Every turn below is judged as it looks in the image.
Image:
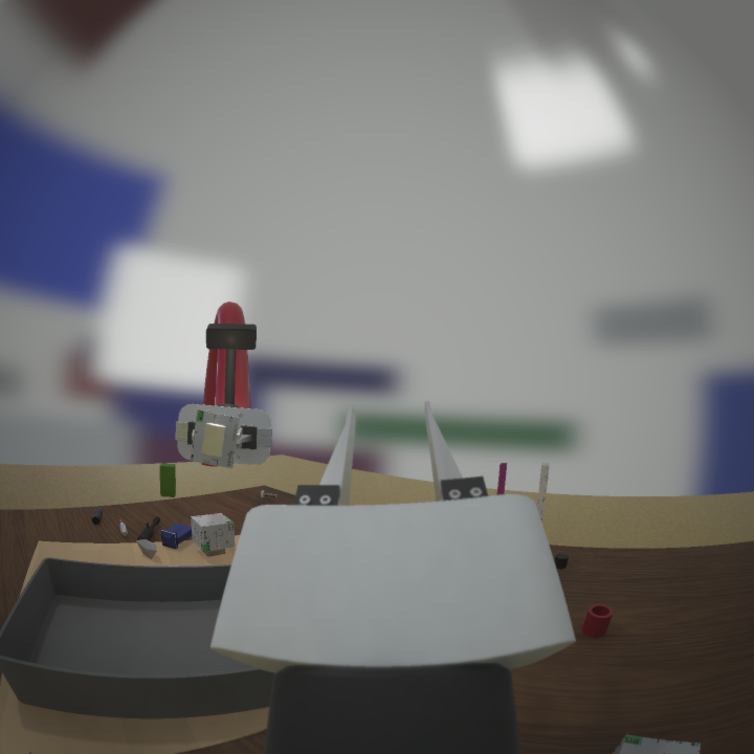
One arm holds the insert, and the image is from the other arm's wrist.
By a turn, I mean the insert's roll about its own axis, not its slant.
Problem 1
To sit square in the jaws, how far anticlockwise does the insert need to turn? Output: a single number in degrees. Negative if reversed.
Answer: +6
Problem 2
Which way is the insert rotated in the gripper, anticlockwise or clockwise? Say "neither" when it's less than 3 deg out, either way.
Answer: clockwise
